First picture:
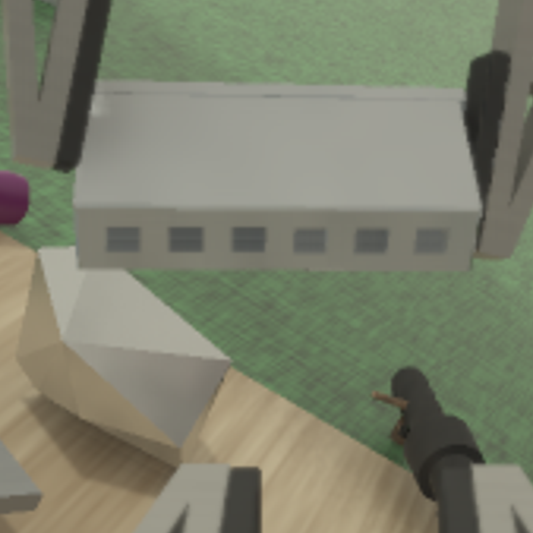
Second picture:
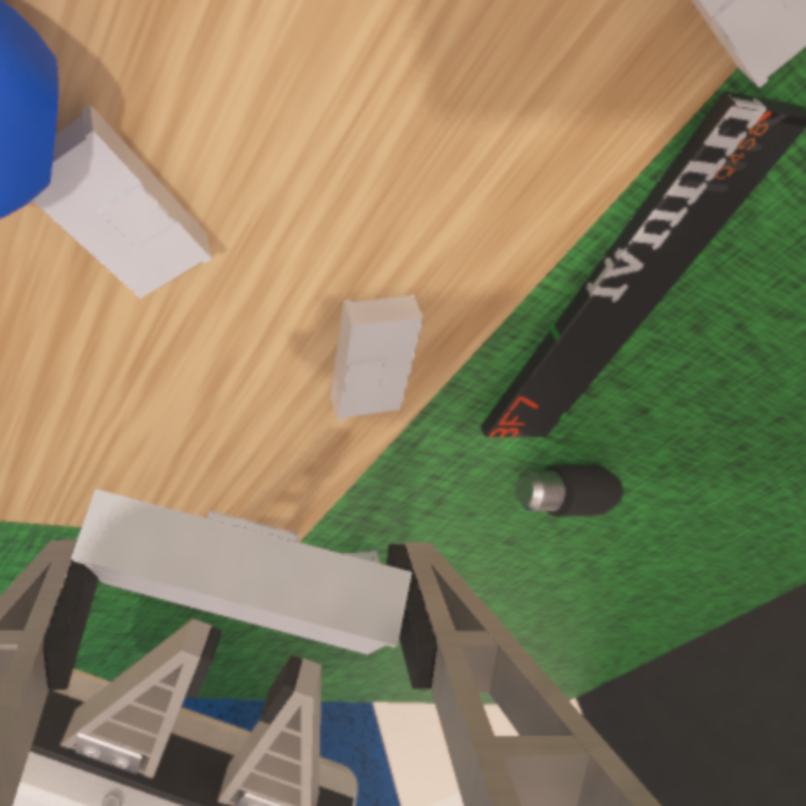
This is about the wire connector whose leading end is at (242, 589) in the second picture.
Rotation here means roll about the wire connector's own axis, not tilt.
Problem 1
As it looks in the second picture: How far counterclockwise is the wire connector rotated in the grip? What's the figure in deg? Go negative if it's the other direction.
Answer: -14.6
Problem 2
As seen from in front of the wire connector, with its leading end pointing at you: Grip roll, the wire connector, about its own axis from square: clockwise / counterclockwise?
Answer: Counterclockwise
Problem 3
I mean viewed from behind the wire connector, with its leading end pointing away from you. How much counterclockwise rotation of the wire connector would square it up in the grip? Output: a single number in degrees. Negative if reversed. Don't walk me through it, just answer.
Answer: 14.6
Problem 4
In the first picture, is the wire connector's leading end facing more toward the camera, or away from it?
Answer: Toward
